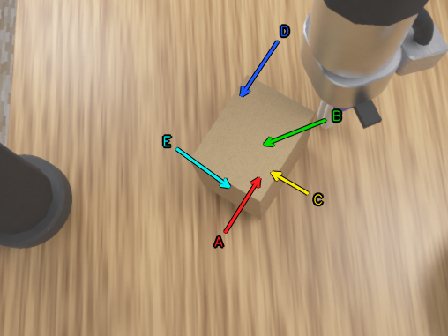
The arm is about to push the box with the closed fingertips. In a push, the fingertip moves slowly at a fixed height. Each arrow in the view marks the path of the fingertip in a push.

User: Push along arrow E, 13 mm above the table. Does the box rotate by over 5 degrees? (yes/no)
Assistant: yes
